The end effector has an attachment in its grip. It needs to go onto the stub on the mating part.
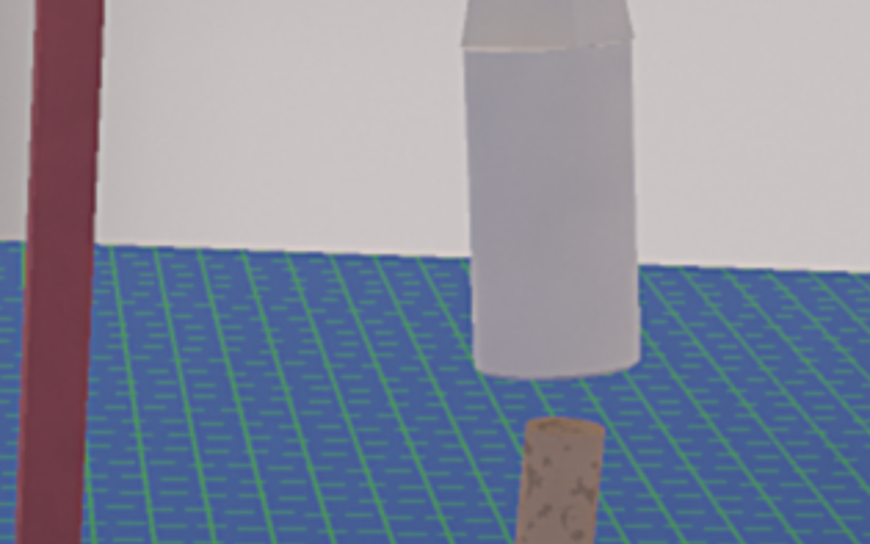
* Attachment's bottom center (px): (557, 366)
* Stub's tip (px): (565, 427)
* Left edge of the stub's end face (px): (526, 424)
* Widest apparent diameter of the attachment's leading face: 165 px
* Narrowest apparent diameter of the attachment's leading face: 28 px
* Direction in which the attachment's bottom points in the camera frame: [0.07, 0.96, 0.28]
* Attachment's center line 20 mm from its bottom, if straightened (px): (584, 63)
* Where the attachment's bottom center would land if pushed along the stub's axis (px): (552, 422)

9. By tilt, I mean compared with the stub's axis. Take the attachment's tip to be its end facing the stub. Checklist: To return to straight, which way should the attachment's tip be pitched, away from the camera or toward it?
The tip should be pitched 3° away from the camera.

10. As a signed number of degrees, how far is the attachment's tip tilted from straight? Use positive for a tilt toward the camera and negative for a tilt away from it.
+3°

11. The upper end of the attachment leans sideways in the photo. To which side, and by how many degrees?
Left, 7°

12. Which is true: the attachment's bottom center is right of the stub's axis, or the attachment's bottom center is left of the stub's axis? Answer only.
Left

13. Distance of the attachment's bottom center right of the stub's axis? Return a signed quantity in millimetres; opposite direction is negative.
-1
